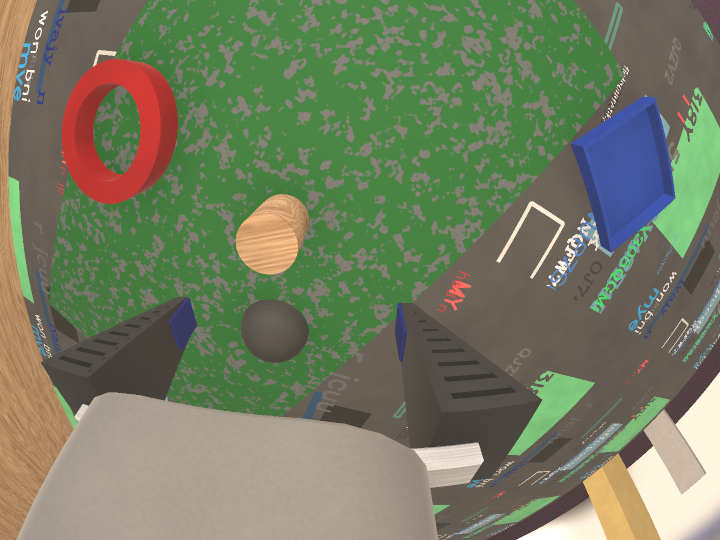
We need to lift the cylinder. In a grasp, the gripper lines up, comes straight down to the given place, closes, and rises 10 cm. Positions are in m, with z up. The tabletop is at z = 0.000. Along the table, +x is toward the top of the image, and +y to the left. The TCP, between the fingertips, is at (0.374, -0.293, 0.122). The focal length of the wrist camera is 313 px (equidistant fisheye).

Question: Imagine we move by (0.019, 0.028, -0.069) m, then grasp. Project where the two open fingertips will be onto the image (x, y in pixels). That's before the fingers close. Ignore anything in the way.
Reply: (197, 215) and (331, 213)

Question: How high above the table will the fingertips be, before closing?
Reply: 0.053 m

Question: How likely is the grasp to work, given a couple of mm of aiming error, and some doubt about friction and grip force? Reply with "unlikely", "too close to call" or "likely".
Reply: unlikely
